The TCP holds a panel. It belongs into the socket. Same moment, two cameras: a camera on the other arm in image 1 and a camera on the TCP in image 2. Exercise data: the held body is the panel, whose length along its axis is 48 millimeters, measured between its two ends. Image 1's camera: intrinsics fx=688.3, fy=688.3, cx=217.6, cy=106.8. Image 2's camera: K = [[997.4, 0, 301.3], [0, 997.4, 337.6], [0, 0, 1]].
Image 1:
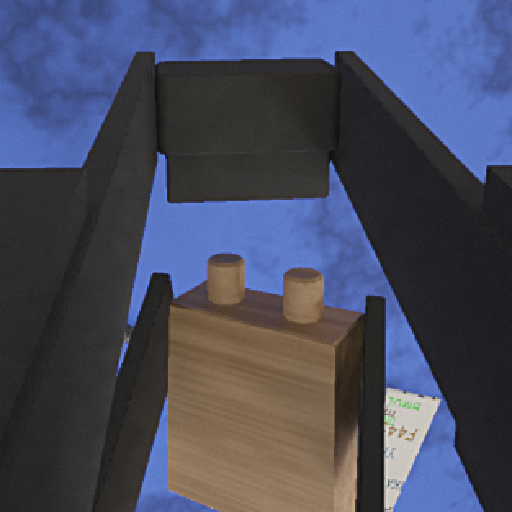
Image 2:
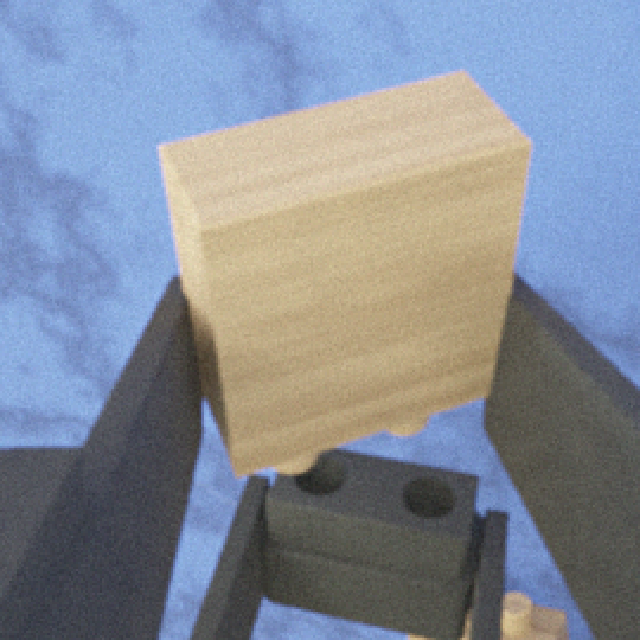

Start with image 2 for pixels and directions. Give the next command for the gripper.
Tilt the panel's back end 6 degrees farther from the camera, pivoting on its tip. Roll it 36 degrees clockwise, as seen from its back end. Shift the panel 4 mm right and 3 mm farther from the camera. Then slide it straight in.
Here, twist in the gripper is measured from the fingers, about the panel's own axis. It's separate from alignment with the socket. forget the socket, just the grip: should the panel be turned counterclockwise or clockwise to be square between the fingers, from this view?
clockwise
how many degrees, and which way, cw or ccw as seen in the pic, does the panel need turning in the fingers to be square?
19° cw
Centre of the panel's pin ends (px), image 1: (263, 265)
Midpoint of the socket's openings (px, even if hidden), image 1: (244, 189)
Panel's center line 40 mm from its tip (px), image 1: (263, 461)
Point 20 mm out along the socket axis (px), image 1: (244, 285)
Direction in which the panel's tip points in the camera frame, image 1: [-0.01, -0.99, -0.11]
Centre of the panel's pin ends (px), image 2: (347, 435)
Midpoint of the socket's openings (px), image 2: (373, 486)
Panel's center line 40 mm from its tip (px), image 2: (344, 206)
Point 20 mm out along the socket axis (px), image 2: (377, 388)
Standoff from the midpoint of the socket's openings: 14 mm
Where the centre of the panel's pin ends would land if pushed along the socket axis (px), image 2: (347, 502)
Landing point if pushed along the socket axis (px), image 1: (263, 195)
